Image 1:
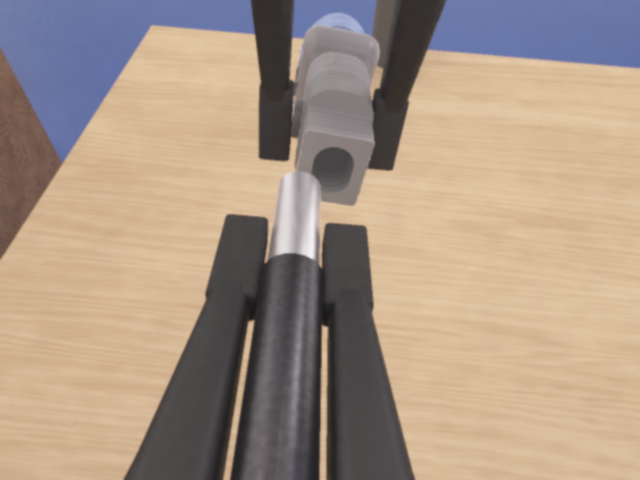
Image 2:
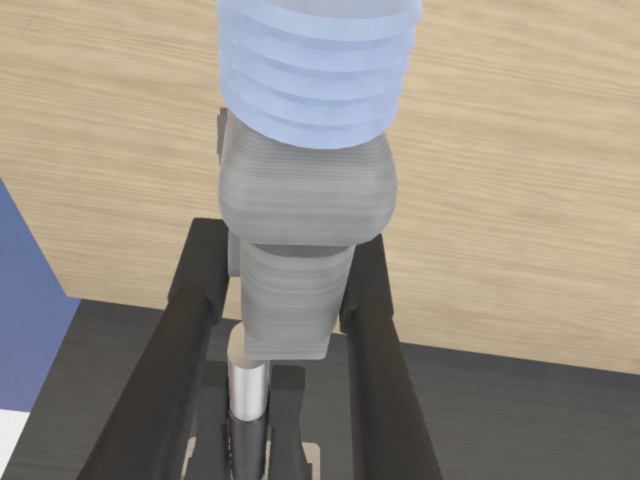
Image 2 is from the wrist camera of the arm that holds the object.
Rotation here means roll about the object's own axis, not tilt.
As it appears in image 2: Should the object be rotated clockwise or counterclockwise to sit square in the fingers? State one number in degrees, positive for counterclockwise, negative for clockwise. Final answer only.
-4.9
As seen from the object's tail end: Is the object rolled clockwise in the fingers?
No
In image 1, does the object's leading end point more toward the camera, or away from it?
Toward
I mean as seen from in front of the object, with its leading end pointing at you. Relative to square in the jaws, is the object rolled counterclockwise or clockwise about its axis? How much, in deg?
Clockwise, 4.9 degrees
